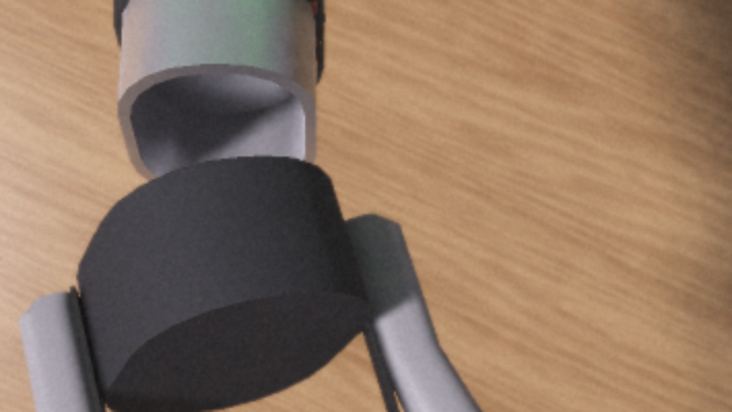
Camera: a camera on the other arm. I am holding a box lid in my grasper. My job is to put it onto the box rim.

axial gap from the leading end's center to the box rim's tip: 9 mm
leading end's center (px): (201, 234)
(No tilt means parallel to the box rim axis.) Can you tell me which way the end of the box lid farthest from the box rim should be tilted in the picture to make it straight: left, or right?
Left
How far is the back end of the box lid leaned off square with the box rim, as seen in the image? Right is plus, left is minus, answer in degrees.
15°
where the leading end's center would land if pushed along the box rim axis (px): (203, 168)
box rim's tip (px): (219, 137)
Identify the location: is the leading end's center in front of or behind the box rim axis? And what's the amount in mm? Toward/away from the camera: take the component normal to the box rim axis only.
behind, 8 mm
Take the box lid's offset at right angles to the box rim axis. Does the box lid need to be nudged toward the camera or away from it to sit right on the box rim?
Toward it
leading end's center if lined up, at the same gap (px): (218, 205)
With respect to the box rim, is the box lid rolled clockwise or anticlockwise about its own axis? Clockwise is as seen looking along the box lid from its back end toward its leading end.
clockwise
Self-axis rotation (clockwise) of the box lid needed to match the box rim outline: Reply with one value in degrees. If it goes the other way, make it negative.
-24
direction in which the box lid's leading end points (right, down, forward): [-0.23, -0.90, 0.36]
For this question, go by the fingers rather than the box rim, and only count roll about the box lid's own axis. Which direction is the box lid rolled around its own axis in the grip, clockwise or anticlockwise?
clockwise
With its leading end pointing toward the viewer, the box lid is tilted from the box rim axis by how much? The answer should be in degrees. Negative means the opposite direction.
0
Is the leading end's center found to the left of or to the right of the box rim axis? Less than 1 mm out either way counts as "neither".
left
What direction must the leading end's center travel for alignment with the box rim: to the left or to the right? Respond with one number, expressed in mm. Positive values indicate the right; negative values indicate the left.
2
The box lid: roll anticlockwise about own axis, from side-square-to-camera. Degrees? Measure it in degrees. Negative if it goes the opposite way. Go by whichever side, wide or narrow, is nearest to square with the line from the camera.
-25
